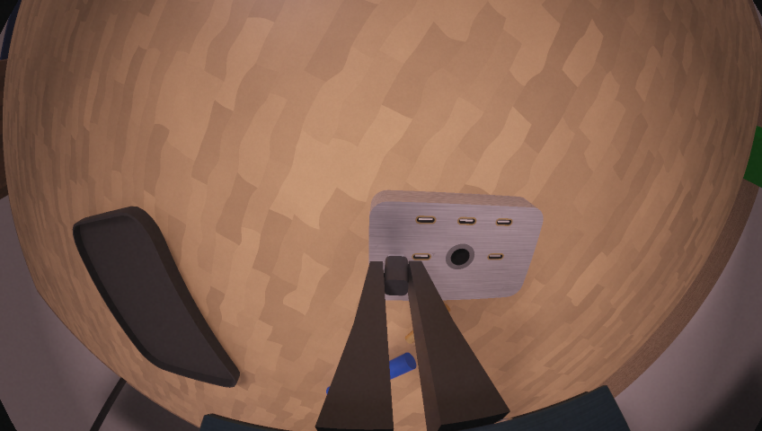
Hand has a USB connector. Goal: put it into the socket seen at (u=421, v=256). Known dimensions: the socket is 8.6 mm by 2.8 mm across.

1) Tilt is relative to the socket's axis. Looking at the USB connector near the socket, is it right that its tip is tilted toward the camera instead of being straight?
No
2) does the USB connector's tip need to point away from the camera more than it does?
no
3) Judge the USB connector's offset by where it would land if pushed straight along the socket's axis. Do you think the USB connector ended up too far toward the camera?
Yes
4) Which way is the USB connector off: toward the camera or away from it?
Toward the camera, 3.9 mm.
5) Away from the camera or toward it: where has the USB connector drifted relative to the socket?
Toward it
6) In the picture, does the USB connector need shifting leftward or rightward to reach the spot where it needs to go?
It needs shifting rightward.
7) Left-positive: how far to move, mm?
-12.3 mm
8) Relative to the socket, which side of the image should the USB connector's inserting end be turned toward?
Left
